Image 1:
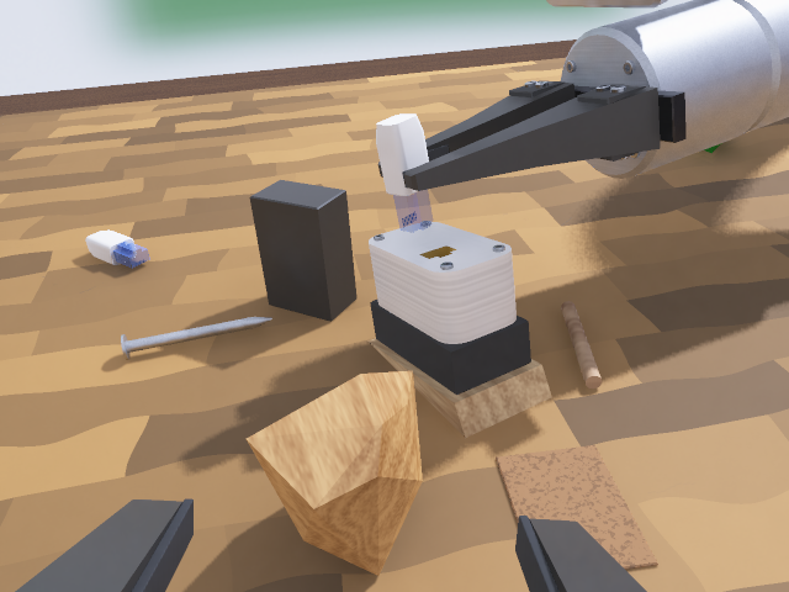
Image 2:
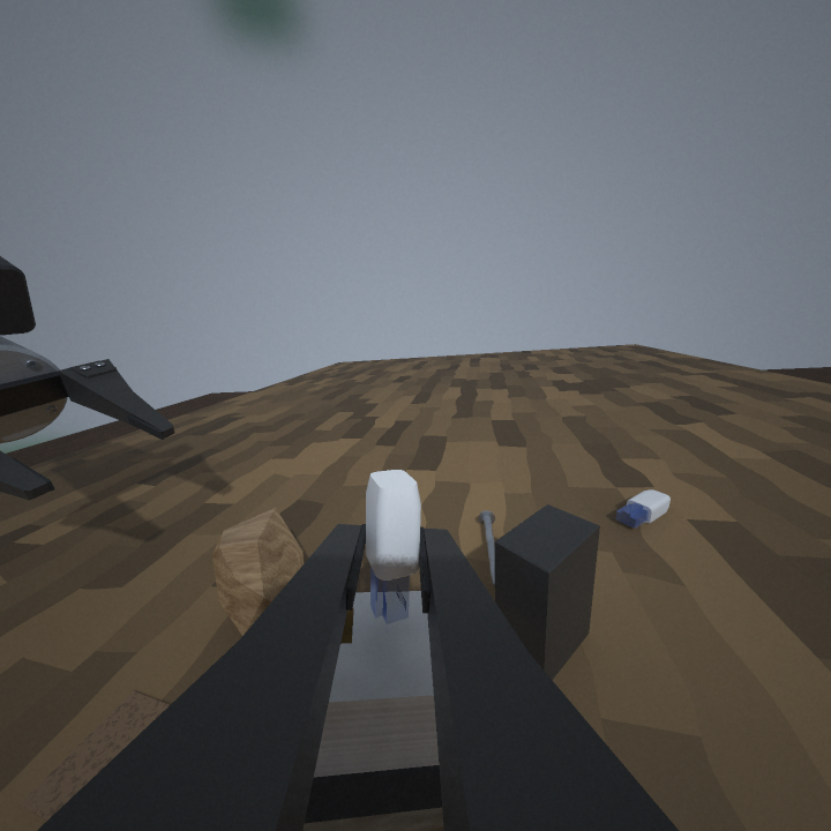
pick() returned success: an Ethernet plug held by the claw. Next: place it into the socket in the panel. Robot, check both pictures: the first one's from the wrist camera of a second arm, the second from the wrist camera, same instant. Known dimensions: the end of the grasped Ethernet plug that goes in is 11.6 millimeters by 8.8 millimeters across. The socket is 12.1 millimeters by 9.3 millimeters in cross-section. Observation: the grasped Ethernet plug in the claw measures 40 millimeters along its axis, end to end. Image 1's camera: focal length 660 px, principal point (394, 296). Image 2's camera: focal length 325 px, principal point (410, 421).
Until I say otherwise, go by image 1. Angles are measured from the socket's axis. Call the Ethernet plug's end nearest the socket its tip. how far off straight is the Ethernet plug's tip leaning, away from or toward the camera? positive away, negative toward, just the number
+5°

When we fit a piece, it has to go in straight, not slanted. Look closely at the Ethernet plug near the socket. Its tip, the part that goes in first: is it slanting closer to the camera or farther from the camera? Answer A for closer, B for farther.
B

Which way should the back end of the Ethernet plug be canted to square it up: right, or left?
It should be canted right.

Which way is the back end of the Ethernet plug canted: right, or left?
It's canted left.

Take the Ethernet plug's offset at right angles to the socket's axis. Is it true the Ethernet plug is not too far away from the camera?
No

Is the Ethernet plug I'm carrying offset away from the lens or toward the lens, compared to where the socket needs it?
It's offset away from the lens.

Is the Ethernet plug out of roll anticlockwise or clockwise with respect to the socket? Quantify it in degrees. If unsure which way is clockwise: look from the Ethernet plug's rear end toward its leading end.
Anticlockwise, 16 degrees

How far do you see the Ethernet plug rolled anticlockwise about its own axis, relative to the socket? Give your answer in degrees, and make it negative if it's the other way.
16
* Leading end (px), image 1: (417, 225)
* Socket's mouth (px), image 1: (437, 252)
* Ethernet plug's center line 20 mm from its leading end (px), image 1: (407, 175)
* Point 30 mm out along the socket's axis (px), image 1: (428, 170)
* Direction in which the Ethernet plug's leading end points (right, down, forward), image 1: [0.19, 0.87, 0.45]
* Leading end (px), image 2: (390, 607)
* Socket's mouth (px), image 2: (340, 624)
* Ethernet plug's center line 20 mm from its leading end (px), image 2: (391, 546)
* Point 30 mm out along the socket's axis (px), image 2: (343, 539)
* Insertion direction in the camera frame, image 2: [-0.08, 0.96, 0.28]
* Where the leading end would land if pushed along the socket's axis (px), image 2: (389, 625)
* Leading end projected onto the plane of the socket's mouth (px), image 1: (419, 243)
